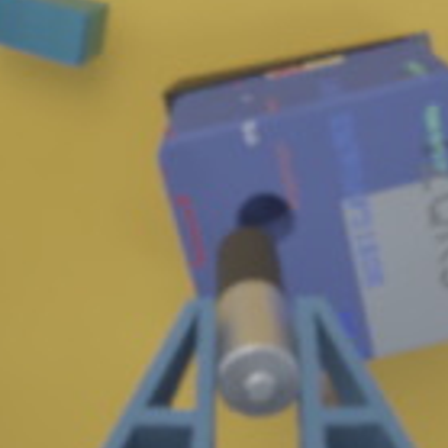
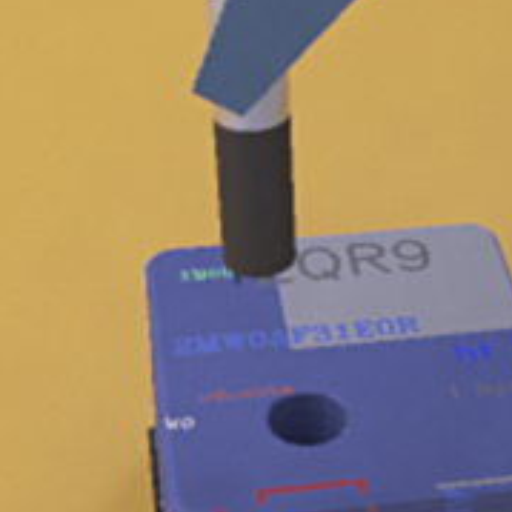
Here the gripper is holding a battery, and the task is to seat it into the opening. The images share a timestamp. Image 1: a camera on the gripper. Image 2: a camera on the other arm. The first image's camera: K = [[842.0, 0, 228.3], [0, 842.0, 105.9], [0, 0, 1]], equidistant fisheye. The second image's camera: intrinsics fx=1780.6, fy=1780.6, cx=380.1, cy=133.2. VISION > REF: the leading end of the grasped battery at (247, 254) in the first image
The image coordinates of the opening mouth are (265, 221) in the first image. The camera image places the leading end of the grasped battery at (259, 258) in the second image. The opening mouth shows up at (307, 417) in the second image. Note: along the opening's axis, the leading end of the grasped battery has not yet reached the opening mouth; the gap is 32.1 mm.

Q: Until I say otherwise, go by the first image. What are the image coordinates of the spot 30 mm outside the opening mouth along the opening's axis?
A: (269, 282)
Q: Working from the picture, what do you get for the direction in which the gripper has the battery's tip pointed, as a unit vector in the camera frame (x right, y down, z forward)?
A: [-0.01, -0.20, 0.98]
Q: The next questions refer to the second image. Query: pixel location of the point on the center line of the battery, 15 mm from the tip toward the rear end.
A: (254, 167)
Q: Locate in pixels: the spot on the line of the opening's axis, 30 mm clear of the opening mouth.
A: (306, 256)
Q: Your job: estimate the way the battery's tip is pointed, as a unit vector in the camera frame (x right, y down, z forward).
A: [0.01, 0.86, 0.50]
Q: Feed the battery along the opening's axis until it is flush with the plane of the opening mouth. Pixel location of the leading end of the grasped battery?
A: (263, 432)
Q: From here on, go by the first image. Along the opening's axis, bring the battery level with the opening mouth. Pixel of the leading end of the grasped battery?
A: (246, 193)
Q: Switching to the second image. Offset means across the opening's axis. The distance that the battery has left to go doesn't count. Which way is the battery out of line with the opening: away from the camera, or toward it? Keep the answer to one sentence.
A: It is out of line toward the camera.
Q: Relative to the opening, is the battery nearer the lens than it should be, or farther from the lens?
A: Nearer
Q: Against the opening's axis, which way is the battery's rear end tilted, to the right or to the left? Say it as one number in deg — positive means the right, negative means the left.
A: -1.5
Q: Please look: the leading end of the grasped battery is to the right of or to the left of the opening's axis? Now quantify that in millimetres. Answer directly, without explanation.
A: Left, 6.6 mm
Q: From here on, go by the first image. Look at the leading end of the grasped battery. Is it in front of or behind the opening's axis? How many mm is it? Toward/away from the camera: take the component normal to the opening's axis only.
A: In front, 6.4 mm
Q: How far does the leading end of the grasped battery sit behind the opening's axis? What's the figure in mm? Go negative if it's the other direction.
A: -6.4
